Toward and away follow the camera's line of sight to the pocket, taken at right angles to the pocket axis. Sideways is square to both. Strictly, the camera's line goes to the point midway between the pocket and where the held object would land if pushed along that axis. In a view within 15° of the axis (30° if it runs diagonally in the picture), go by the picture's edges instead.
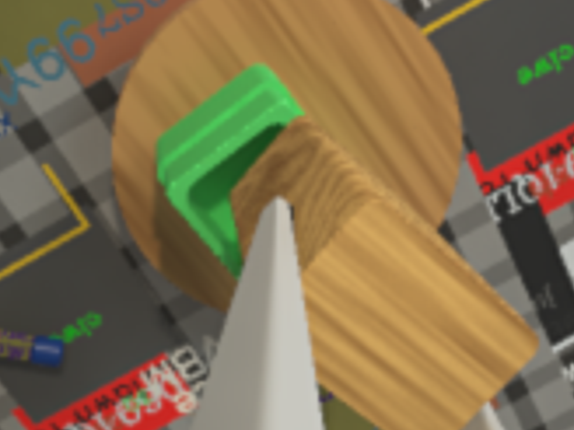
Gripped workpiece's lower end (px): (321, 205)
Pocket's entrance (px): (280, 218)
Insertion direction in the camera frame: [-0.15, -0.40, 0.90]
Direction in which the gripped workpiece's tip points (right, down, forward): [-0.11, -0.35, 0.93]
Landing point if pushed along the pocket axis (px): (313, 192)
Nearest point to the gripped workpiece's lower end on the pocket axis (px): (286, 232)
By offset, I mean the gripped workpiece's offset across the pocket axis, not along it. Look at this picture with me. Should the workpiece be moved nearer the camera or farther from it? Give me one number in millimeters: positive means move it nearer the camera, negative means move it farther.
-2.0 mm
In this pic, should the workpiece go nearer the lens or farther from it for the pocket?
Farther
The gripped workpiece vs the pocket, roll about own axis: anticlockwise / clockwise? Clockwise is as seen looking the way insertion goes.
Anticlockwise
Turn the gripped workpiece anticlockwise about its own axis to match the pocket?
No
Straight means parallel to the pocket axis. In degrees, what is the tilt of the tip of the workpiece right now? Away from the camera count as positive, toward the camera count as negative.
+4°
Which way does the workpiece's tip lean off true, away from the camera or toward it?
Away
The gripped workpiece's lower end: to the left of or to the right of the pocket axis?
Right
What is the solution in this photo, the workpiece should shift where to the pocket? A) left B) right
A
